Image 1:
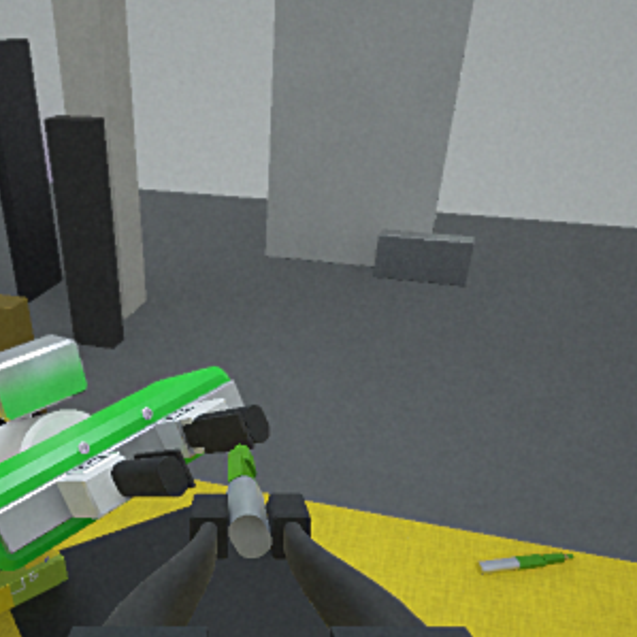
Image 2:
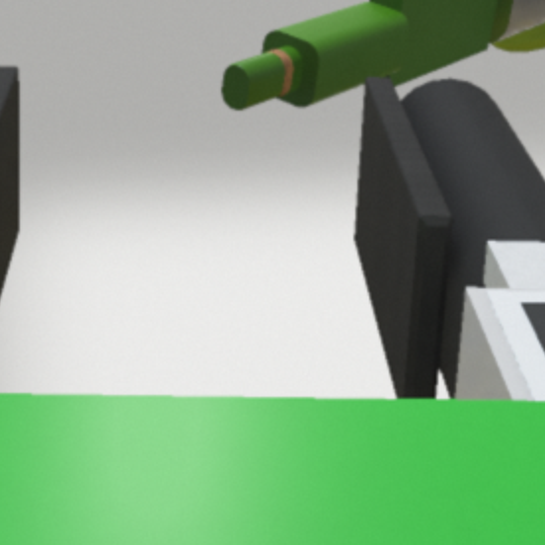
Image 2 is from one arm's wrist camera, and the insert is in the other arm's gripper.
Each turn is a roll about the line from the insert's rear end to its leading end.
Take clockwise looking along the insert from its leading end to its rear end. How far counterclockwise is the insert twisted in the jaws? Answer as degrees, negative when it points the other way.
-29

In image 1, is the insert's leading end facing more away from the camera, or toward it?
Away

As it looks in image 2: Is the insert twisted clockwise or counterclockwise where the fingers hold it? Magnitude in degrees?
Clockwise, 29°
